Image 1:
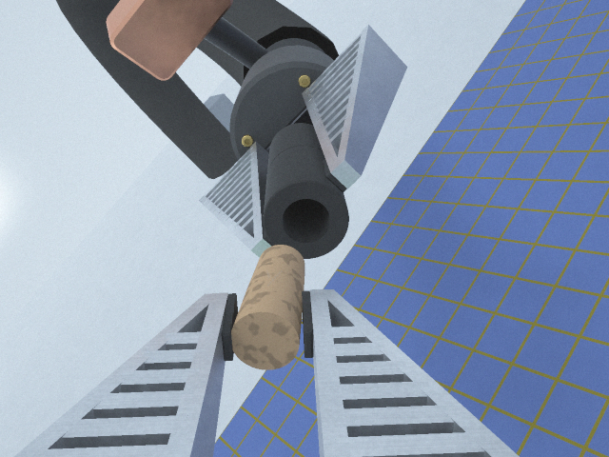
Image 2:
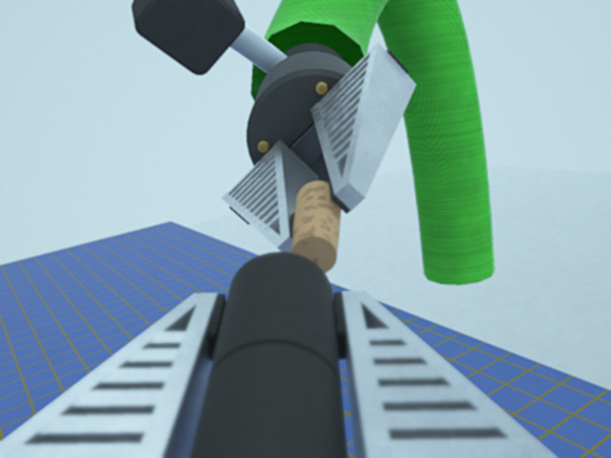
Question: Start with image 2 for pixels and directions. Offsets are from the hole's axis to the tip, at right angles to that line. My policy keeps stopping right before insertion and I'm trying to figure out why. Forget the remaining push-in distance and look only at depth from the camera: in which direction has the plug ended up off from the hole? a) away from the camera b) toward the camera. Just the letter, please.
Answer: b

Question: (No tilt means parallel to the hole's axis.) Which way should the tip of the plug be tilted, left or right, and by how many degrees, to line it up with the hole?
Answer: Right, 4 degrees

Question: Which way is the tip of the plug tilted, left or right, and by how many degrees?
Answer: Left, 4 degrees

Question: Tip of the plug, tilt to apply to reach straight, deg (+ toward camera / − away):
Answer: 4°

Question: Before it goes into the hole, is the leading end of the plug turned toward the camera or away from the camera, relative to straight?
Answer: away

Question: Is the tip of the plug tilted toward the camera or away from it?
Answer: away

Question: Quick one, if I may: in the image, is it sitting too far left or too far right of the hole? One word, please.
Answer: right

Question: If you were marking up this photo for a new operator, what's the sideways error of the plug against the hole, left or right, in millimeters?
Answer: Right, 7.7 mm

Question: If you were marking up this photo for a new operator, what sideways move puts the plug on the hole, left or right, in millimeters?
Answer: Left, 7.7 mm
